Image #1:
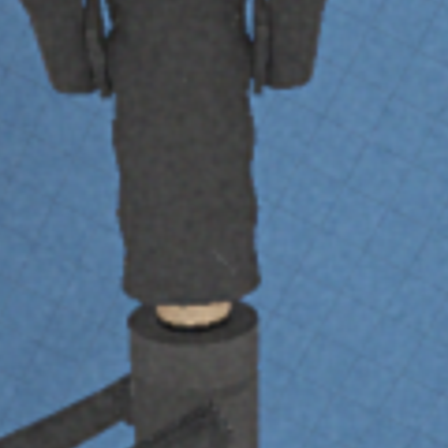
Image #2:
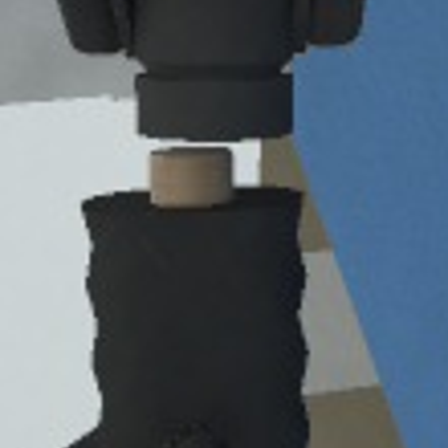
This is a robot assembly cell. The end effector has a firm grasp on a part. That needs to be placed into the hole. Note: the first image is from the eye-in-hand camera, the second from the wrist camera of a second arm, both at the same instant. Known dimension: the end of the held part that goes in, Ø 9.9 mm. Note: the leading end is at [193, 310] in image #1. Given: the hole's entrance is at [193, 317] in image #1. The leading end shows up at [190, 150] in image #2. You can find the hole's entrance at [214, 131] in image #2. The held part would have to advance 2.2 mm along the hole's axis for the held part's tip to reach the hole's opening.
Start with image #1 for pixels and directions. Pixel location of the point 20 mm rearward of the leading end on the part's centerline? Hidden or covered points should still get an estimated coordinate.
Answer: [186, 166]
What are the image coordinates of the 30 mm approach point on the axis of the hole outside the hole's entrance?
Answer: [186, 104]
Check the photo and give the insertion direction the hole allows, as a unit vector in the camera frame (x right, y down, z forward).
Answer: [0.03, 0.97, 0.25]
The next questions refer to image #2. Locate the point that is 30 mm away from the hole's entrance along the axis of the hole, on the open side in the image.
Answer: [215, 377]
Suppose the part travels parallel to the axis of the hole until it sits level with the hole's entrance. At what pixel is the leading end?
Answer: [190, 131]
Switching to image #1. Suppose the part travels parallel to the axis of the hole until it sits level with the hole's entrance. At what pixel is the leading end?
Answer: [194, 325]
